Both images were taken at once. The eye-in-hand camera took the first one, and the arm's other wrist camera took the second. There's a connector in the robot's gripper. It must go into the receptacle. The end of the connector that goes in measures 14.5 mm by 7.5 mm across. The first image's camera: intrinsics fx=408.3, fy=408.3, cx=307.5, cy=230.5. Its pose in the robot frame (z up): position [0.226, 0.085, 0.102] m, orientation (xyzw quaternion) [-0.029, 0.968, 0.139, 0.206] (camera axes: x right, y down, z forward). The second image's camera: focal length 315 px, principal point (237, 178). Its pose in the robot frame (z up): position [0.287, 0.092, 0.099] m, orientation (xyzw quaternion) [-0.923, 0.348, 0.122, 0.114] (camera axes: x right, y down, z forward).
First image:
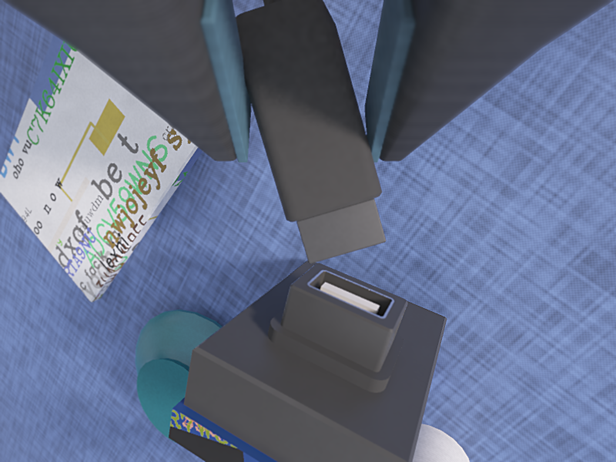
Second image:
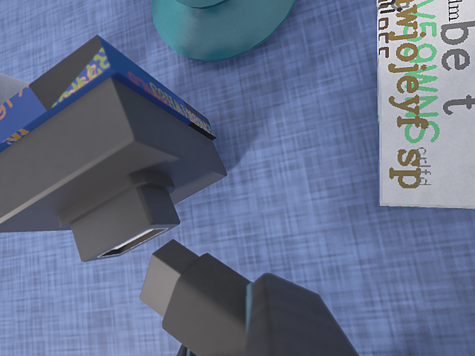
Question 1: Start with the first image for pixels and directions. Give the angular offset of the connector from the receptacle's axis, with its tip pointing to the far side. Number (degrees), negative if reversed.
-11

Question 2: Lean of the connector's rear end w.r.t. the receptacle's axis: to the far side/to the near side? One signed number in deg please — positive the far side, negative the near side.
+11
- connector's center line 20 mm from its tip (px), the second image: (226, 320)
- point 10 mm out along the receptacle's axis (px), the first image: (365, 247)
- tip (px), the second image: (155, 268)
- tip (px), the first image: (346, 250)

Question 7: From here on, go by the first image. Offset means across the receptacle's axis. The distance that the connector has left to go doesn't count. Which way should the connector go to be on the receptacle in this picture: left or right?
right

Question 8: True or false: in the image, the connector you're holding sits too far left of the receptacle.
True
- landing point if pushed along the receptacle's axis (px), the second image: (144, 236)

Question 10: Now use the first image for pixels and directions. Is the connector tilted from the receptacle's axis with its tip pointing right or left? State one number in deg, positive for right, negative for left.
+32
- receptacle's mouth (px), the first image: (351, 292)
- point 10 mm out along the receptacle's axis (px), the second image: (148, 281)
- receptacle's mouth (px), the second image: (134, 242)

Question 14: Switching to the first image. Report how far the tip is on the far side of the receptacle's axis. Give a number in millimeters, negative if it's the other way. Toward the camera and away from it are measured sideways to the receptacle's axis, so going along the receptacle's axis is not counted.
+0.4
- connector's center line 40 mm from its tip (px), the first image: (285, 39)
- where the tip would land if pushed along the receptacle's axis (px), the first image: (335, 286)

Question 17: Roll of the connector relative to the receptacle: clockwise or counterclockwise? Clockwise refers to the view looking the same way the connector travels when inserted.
counterclockwise
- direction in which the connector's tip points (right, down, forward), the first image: [0.28, 0.95, 0.09]
